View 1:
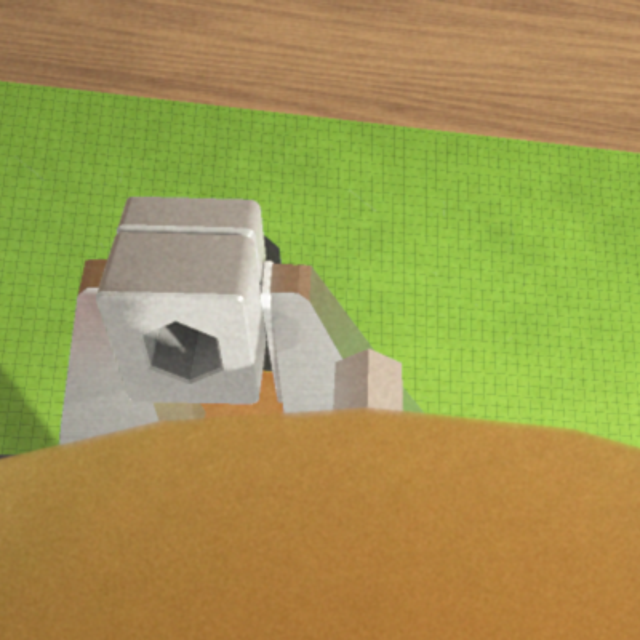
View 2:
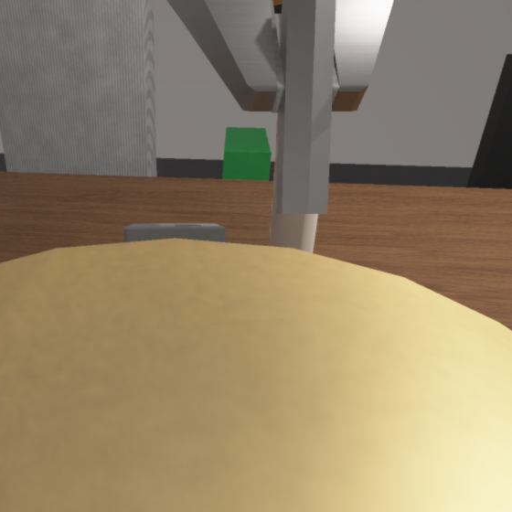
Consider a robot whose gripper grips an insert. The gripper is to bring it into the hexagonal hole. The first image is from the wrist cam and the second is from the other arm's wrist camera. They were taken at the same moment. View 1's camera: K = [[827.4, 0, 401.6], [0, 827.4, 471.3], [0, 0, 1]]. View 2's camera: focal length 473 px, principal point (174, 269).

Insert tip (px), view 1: (368, 376)
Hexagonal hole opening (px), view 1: (182, 353)
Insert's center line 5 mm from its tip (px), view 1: (367, 401)
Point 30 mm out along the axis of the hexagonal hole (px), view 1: (146, 524)
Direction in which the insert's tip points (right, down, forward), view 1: [-0.01, -0.79, 0.61]
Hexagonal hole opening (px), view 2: (174, 225)
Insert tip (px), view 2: (301, 213)
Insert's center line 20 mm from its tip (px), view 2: (304, 118)
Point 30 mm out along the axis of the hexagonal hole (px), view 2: (174, 82)
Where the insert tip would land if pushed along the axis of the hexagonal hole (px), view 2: (300, 225)
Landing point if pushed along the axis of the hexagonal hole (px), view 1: (368, 363)
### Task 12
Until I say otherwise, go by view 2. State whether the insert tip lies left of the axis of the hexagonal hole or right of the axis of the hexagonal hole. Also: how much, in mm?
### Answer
27.2 mm right
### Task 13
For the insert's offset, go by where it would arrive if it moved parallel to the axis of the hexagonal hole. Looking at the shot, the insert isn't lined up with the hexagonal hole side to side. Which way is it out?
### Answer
Right
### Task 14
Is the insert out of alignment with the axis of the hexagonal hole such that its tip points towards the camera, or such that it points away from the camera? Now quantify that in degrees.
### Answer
0 deg
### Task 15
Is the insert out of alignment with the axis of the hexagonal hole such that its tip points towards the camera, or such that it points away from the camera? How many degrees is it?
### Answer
0 deg
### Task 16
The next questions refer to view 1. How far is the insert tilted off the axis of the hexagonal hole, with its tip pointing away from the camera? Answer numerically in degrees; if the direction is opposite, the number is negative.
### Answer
0
